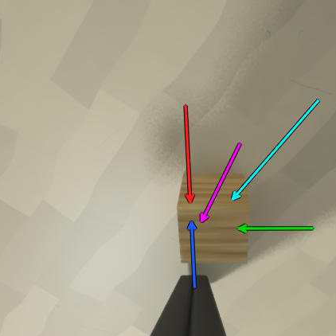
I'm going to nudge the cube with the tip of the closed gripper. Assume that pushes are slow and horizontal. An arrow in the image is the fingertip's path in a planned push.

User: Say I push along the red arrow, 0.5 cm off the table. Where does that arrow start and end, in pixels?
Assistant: From (185, 106) to (190, 201)

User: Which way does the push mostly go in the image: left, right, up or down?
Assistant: down

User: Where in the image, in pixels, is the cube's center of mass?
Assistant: (213, 216)

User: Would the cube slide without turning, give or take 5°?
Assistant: No.
